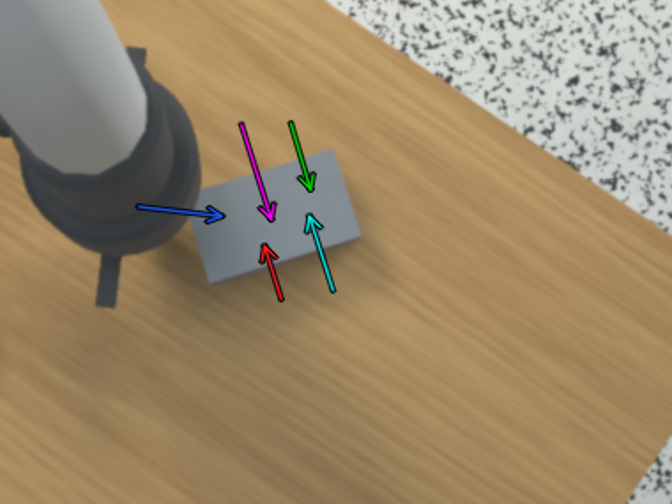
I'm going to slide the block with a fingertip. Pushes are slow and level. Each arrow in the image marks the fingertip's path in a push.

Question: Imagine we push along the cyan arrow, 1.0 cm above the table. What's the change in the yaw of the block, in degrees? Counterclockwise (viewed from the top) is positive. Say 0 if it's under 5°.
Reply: 29
